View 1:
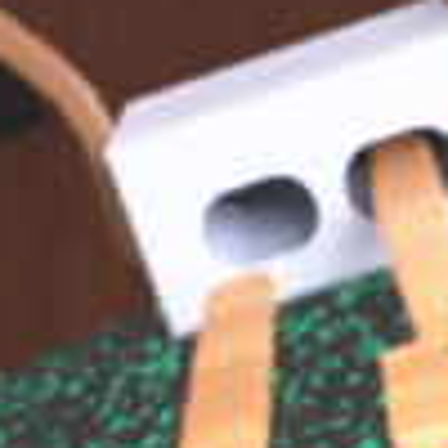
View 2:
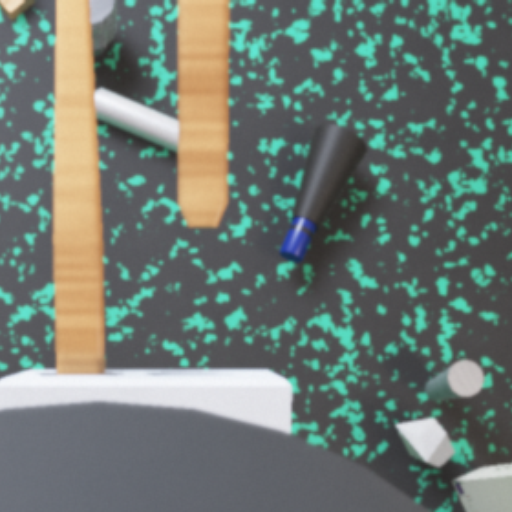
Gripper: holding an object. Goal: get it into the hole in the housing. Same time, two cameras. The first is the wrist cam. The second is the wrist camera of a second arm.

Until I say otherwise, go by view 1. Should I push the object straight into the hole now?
Yes. It's lined up and straight, so guide it straight in.
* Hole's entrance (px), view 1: (260, 221)
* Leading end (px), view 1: (241, 281)
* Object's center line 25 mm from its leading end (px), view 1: (234, 340)
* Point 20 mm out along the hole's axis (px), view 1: (257, 258)
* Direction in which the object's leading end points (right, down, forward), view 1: [0.00, -0.41, 0.91]
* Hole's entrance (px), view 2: (189, 374)
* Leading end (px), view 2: (202, 226)
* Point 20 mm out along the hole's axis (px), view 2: (189, 258)
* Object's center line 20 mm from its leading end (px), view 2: (203, 104)
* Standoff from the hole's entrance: 25 mm
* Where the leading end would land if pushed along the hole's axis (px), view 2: (201, 373)
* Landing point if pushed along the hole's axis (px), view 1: (246, 232)
